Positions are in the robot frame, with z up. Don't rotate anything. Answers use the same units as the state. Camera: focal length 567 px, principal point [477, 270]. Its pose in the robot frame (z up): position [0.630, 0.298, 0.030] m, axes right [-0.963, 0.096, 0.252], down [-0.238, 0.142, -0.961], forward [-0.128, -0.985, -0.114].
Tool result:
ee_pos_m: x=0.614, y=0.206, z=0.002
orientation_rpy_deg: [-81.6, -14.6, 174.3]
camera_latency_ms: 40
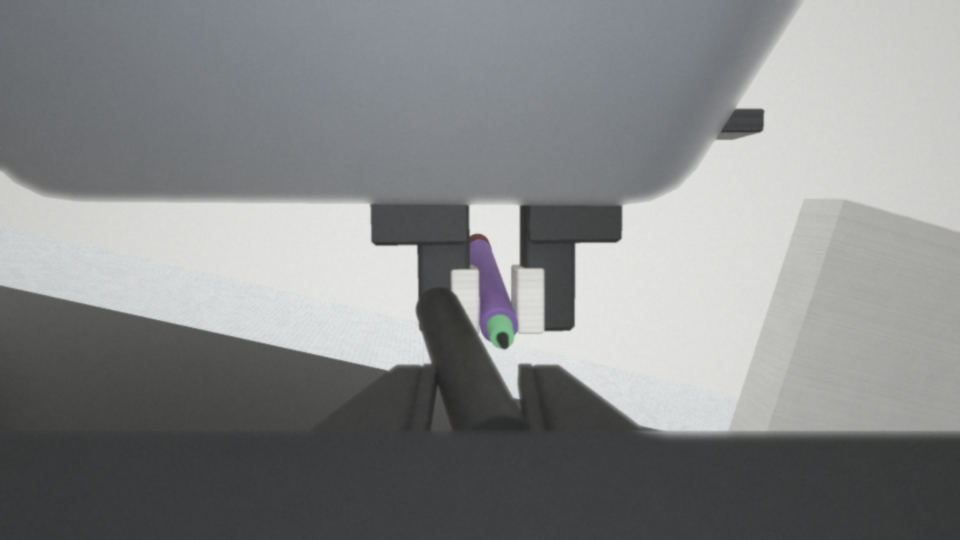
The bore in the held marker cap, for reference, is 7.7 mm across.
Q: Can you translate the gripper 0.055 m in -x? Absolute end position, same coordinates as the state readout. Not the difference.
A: x=0.559, y=0.206, z=0.002
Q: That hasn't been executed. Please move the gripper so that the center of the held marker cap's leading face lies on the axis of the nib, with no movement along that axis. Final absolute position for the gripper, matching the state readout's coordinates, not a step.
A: x=0.597, y=0.205, z=-0.004
